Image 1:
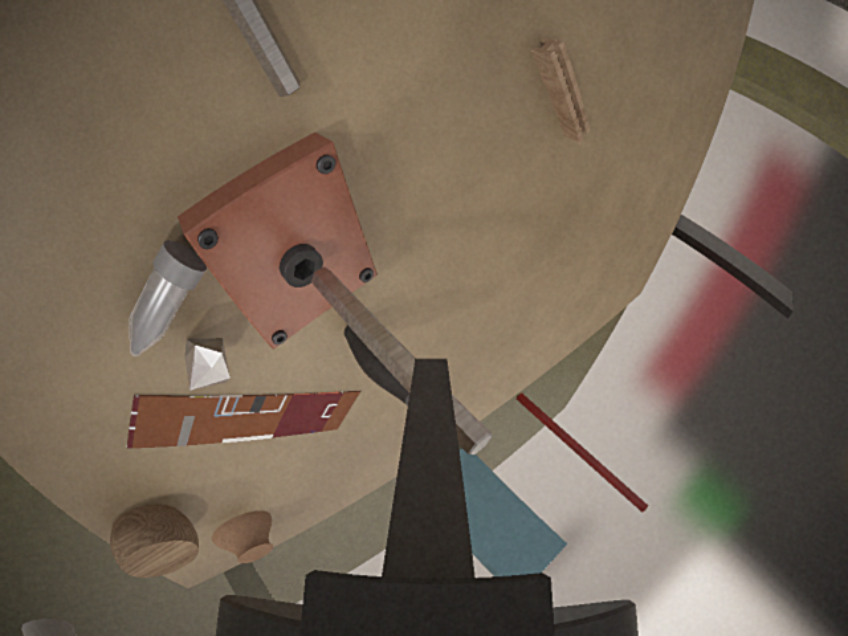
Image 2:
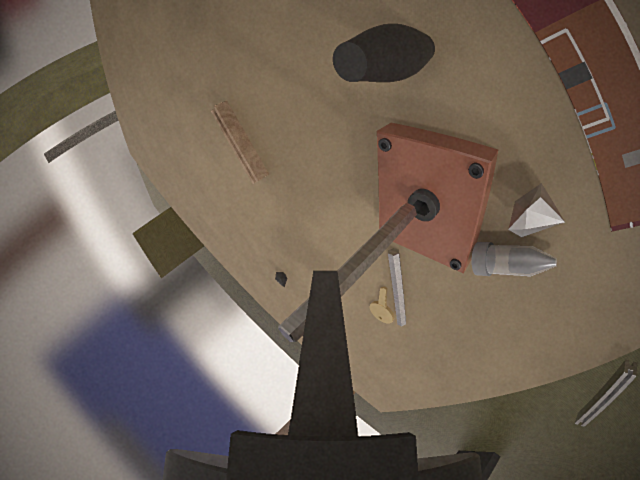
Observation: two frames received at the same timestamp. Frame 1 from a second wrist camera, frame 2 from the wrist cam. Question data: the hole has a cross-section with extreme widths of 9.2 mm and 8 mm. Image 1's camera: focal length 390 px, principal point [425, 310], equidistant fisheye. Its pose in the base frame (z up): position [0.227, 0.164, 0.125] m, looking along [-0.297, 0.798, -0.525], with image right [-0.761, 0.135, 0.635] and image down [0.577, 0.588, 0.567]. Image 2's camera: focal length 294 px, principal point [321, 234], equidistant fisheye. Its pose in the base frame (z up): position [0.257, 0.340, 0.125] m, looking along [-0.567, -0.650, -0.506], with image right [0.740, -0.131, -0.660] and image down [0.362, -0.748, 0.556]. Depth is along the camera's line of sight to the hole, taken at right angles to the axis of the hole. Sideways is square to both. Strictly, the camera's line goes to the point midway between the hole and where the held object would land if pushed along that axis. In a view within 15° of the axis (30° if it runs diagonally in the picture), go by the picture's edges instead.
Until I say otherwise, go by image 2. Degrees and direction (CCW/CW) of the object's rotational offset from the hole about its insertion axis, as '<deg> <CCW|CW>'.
10 CW
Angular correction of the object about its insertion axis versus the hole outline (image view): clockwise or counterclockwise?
counterclockwise
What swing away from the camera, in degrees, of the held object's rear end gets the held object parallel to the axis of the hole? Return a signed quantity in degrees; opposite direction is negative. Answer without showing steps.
0
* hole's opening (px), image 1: [304, 269]
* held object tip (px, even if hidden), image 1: [320, 276]
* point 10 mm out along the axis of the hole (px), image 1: [317, 284]
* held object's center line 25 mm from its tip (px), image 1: [358, 317]
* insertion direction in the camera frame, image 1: [-0.63, -0.57, 0.53]
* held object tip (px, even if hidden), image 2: [409, 209]
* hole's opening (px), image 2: [421, 208]
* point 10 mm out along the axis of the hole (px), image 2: [411, 219]
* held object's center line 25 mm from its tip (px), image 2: [380, 240]
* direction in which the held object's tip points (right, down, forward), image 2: [0.66, -0.56, 0.51]
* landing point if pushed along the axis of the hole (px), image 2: [415, 203]
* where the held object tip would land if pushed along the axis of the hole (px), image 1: [313, 267]
